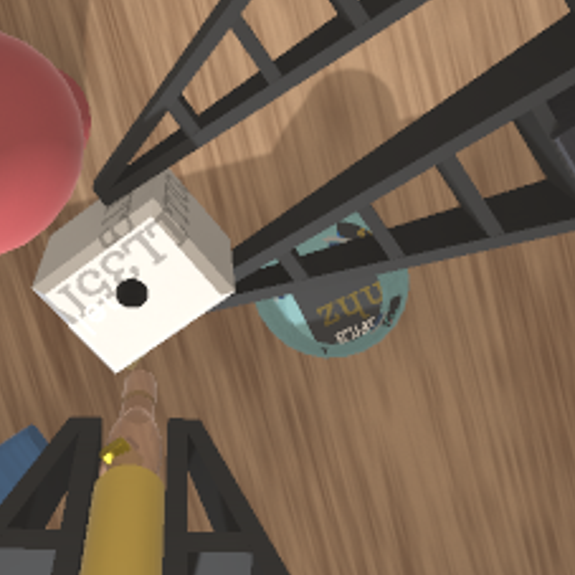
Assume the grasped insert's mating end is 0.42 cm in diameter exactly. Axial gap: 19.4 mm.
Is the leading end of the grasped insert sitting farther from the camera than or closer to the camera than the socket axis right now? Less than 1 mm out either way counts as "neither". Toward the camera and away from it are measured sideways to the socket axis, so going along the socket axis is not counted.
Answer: Farther

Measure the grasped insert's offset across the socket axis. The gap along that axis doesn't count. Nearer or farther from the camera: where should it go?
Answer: nearer

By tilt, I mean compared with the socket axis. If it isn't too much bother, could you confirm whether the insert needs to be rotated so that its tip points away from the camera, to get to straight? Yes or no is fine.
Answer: No

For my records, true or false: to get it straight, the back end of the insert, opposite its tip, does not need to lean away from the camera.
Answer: False

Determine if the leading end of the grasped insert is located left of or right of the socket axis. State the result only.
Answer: Right

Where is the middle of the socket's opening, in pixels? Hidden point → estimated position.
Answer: (131, 293)

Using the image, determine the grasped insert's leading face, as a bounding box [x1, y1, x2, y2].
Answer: [124, 369, 156, 396]

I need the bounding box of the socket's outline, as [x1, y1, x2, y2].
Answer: [116, 279, 147, 307]

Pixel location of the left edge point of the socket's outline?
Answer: (116, 291)

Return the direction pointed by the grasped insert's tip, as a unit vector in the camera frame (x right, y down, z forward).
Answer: [0.01, -0.32, 0.95]

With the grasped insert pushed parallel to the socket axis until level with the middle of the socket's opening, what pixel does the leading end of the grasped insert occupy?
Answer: (147, 307)
